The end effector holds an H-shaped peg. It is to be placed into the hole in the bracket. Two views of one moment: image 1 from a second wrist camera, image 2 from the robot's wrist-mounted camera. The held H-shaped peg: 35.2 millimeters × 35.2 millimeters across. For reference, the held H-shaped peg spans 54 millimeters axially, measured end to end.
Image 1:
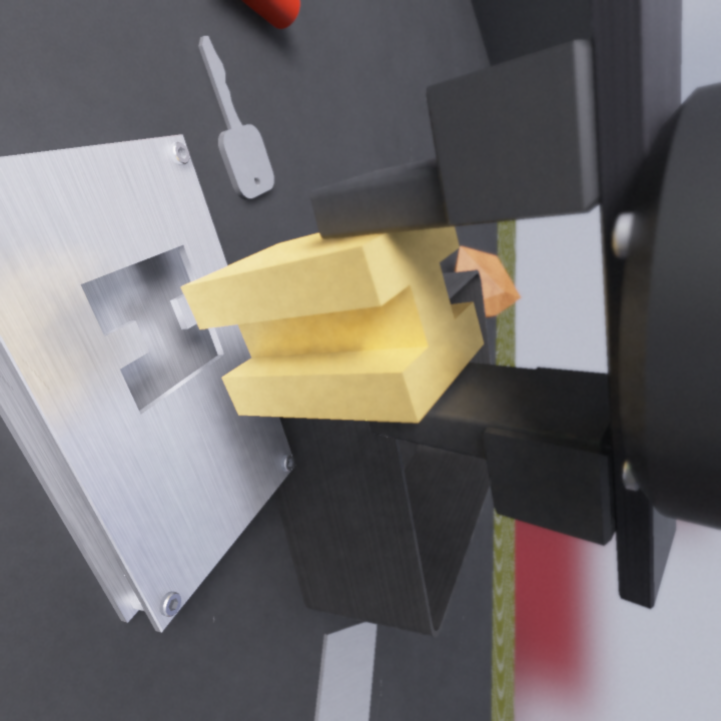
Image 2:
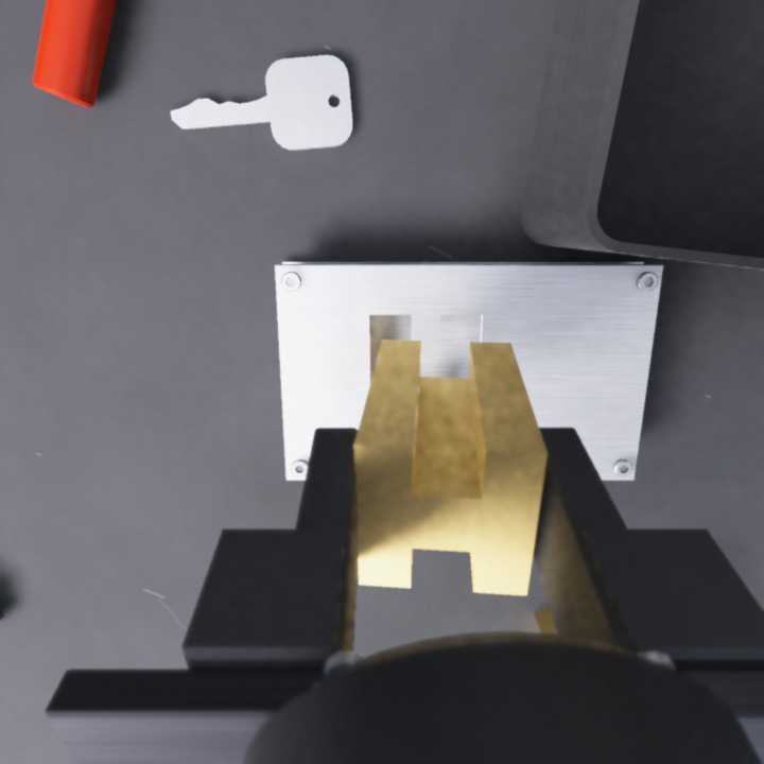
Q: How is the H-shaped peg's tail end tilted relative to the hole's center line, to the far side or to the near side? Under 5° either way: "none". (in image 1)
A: near side

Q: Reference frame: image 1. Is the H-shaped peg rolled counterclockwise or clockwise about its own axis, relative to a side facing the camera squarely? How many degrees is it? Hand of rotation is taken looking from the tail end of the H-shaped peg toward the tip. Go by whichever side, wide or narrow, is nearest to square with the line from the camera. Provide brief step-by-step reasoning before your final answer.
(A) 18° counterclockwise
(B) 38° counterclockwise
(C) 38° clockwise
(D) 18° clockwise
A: Across its tip, its midline runs from [234, 263] to [282, 381]
Square to the camera, that would run from [250, 259] to [268, 388]
So it's rolled about 18° counterclockwise
Answer: A

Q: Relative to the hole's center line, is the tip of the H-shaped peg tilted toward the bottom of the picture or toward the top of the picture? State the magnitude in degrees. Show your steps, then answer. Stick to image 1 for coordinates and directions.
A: Tip at [259, 325]
50 mm back along its center line: [416, 305]
If it were straight, that would be at [435, 310]
The difference has a component of 6.8 px toward the top of the picture
At about 4.58 px/mm, that's 6.8 / 4.58 = 1.5 mm
Its tail end leans asin(1.5 / 50) = 2° that way, so its tip points toward the bottom of the picture
Answer: 2° down

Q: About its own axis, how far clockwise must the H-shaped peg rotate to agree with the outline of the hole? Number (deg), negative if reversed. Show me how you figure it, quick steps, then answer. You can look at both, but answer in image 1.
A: Across its tip, its midline runs from [234, 263] to [282, 381]
Matched to the hole, that would run from [234, 263] to [282, 381]
So it's rolled about 0°
Answer: 0

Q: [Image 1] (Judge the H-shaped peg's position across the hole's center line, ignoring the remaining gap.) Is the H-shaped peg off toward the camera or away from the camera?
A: away from the camera

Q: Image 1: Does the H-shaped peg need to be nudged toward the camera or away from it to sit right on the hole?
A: Toward it
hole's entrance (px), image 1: [163, 324]
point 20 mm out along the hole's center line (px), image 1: [214, 320]
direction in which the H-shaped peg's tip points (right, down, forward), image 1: [-0.79, 0.04, 0.61]
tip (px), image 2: [443, 398]
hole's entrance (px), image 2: [424, 369]
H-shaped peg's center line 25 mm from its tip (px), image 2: [443, 444]
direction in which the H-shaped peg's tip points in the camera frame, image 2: [0.09, -0.43, 0.90]
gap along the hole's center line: 34.5 mm
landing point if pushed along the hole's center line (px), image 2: [432, 368]
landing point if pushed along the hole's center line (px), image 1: [168, 332]
